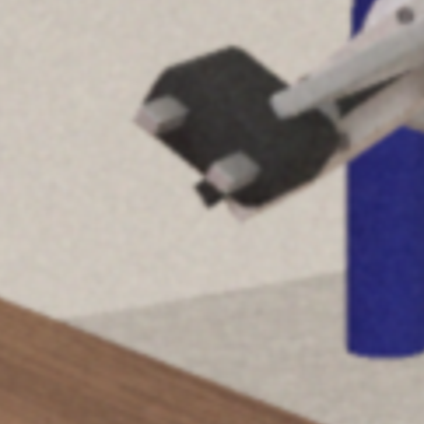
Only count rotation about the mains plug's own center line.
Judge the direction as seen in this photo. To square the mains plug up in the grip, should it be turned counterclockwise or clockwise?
clockwise
